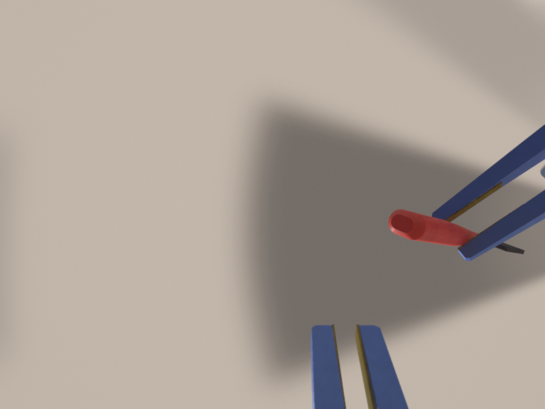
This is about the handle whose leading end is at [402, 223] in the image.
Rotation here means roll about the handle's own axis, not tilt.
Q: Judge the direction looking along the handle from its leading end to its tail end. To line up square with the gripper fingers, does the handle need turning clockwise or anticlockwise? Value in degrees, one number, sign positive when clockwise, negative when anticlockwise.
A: 30
